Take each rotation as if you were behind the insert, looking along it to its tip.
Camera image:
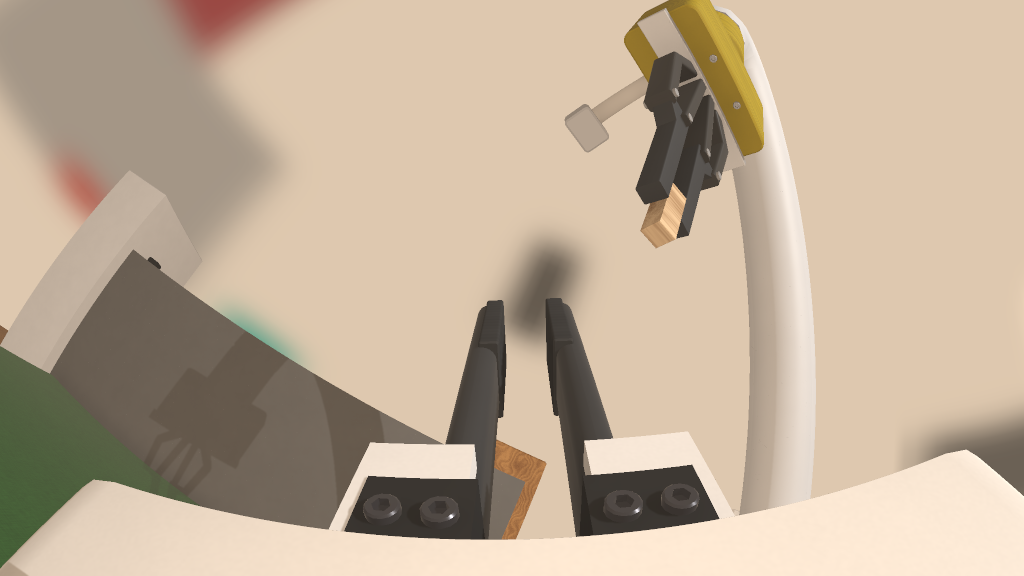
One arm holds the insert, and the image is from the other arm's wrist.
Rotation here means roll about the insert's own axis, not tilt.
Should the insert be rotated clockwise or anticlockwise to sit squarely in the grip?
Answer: Anticlockwise
